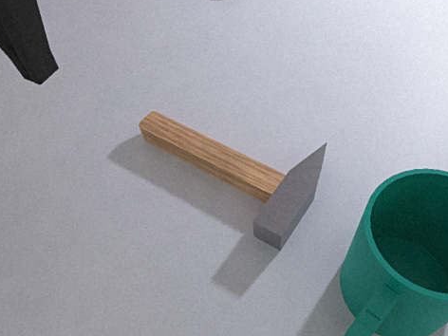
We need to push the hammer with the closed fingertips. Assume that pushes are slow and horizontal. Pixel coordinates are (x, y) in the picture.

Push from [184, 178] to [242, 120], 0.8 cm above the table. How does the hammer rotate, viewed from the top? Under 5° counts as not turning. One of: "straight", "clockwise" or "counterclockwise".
clockwise
